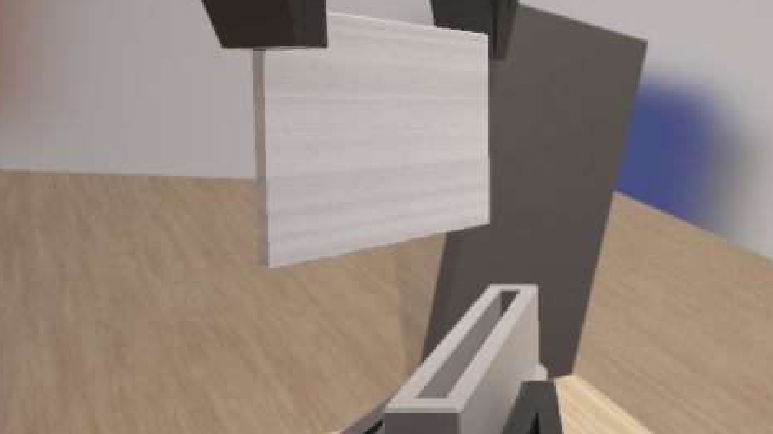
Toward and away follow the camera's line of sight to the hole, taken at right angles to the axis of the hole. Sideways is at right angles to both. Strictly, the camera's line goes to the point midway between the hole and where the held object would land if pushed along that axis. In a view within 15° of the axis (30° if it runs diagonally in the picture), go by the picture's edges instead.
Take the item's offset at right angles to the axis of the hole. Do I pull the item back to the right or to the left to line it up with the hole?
right
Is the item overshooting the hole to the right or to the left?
left
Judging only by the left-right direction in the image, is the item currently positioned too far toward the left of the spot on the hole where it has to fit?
Yes
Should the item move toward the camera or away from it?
toward
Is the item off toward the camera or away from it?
away
